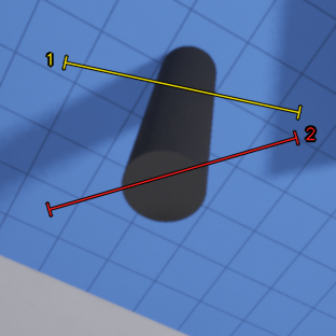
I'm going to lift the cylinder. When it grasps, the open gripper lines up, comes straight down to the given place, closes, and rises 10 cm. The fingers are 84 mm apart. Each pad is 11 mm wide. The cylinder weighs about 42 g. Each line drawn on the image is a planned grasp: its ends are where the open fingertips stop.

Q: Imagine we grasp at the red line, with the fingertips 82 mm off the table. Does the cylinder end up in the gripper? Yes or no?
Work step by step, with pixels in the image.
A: Open fingertips: (49, 209) and (296, 137)
Way in: clear.
The fingers overlap it by 11 mm from their tips.
Width at the pads: 24 mm
Once gripped, the pads press on it head-on.
Weight: about 42 g
Center of mass: (179, 118), 2 mm horizontally from the middle of where it's gripped
The pads can hold that.
Answer: Yes
